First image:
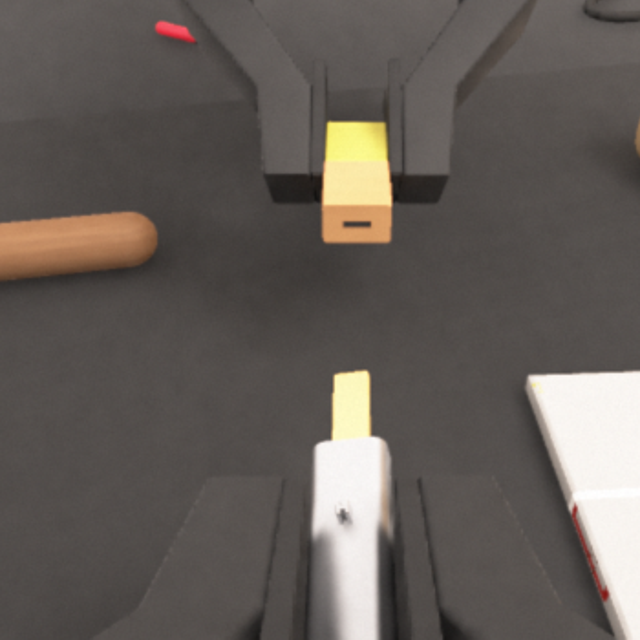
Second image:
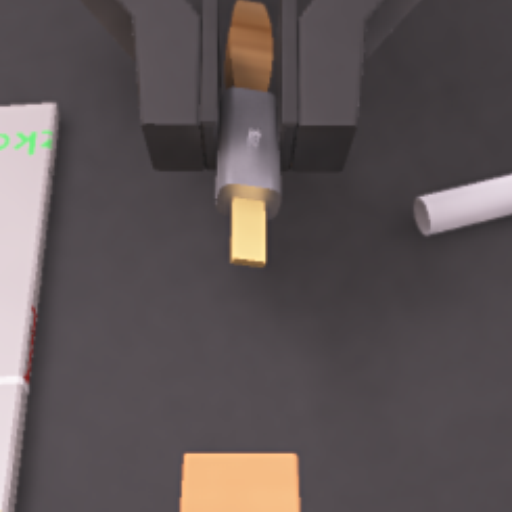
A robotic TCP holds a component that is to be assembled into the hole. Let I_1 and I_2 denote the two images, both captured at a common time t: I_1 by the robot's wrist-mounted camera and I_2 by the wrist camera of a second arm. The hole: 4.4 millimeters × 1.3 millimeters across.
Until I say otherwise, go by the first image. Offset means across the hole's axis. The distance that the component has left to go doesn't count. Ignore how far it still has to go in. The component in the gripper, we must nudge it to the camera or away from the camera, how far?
To the camera, 1 mm.

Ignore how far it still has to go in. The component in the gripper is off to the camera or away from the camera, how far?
Away from the camera, 1 mm.

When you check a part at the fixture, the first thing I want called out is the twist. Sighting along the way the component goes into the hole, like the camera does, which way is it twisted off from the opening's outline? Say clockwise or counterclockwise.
counterclockwise

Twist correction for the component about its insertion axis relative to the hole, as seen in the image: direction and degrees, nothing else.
clockwise 10°

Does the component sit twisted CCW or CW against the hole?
It sits twisted 10° CCW.

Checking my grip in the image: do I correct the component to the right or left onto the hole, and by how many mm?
Right, 1 mm

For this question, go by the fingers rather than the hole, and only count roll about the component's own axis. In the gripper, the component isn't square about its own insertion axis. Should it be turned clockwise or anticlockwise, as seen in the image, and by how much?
clockwise, 10°

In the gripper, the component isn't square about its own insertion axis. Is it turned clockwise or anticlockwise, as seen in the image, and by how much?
anticlockwise, 10°
